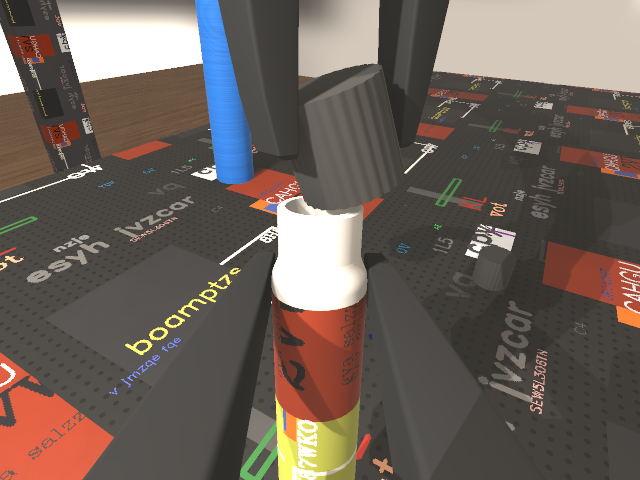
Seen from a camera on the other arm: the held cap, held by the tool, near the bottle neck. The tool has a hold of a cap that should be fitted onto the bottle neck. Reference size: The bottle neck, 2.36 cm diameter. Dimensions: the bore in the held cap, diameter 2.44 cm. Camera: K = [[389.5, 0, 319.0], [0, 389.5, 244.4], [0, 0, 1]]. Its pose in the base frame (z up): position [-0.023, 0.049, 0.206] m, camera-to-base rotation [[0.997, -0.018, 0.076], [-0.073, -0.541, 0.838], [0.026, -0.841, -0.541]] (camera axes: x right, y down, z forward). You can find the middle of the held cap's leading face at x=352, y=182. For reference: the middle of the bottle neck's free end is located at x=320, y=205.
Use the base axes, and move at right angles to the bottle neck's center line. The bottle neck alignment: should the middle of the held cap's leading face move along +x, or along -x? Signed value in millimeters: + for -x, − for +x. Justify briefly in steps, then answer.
Move right ≈ -8.8 mm, along [0.99, -0.12, 0.02]
Move farther from the camera ≈ -4.9 mm, along [0.13, 0.97, -0.19]
x: -8.8 × 0.99 + -4.9 × 0.13 = -9.3 mm
Answer: 9.3
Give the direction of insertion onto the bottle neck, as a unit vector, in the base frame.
[0.00, -0.19, -0.98]
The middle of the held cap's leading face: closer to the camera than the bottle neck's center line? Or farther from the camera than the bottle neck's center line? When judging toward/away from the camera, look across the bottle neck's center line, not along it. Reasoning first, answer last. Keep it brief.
Leading end at x=352, y=182, bottle neck at x=320, y=205
Gap along the axis ≈ 5.4 mm
Pushed straight on, it lands at x=351, y=201
Its miss has a component of 4.7 px farther from the camera
Scale that way ≈ 0.97 px/mm
Offset = 4.7 / 0.97 = 4.8 mm
Answer: farther
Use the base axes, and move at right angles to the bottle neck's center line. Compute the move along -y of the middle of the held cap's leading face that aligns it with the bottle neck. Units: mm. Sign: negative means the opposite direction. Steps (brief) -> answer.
Move right ≈ -8.8 mm, along [0.99, -0.12, 0.02]
Move farther from the camera ≈ -4.9 mm, along [0.13, 0.97, -0.19]
y: -8.8 × -0.12 + -4.9 × 0.97 = -3.7 mm
Answer: 3.7
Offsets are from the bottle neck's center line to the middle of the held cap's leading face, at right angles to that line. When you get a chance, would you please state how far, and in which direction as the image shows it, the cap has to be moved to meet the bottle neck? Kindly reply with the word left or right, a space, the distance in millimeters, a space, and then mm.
left 8.8 mm
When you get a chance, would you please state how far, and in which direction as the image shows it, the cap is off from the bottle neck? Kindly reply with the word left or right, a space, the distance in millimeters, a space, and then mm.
right 8.8 mm
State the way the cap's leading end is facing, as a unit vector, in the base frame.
[0.33, -0.02, -0.94]
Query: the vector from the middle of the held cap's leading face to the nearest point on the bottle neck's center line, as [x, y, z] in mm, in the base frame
[-9.3, -3.7, 0.7]
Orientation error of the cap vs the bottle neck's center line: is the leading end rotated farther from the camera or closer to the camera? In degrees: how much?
12° farther
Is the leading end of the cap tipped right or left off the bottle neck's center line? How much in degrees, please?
18° right
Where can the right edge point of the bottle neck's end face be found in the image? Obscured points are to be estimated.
x=361, y=206
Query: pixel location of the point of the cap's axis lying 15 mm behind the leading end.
x=337, y=131
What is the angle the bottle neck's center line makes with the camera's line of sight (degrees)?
74
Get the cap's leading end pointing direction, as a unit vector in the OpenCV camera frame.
[0.31, 0.80, 0.52]
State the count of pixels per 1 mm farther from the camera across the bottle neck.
1.0
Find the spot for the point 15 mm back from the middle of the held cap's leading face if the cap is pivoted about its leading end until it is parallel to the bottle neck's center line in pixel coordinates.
x=355, y=126
